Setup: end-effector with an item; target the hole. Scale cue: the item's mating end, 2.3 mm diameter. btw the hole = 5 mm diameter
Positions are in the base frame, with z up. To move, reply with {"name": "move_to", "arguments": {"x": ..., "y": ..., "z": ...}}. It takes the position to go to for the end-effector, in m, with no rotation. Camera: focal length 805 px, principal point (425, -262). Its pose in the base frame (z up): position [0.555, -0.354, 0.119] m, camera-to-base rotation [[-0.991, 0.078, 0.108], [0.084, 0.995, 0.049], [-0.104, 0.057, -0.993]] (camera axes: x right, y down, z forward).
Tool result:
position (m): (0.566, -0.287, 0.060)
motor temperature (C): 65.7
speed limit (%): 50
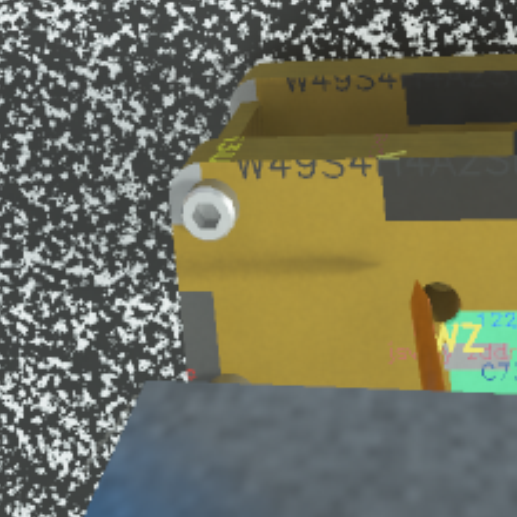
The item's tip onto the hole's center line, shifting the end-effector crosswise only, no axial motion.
{"name": "move_to", "arguments": {"x": 0.564, "y": -0.282, "z": 0.060}}
